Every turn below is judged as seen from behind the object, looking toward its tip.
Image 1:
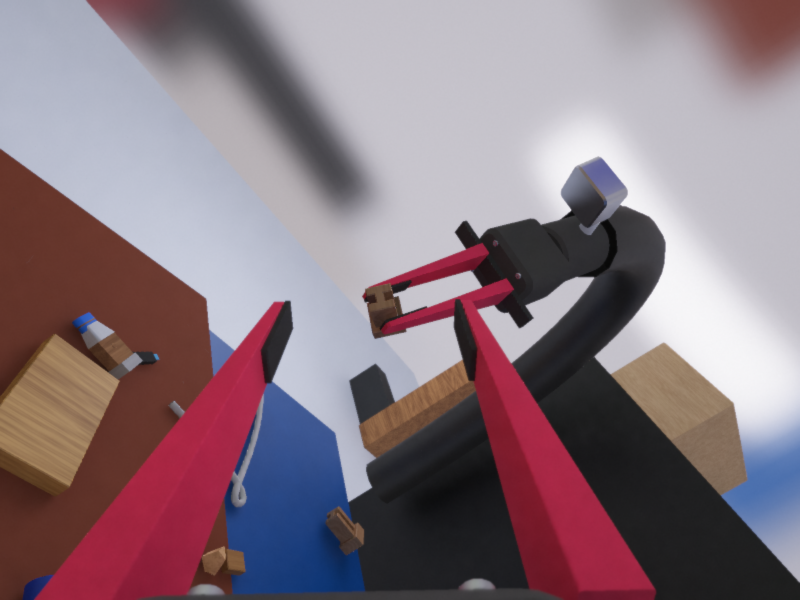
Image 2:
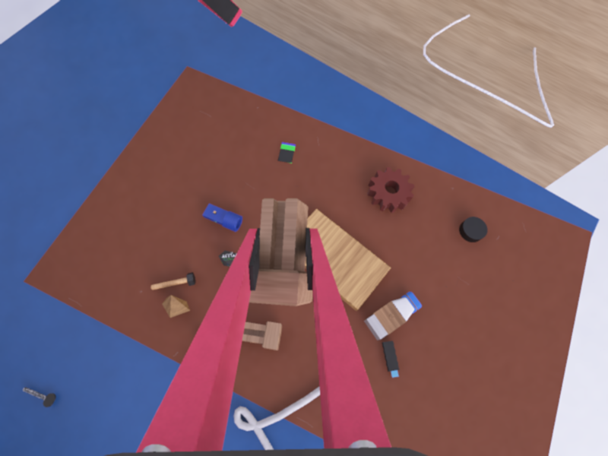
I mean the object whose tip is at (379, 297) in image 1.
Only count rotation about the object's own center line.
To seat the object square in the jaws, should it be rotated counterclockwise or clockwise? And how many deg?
Clockwise, 18°

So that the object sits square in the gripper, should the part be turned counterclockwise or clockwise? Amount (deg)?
Clockwise, 18°
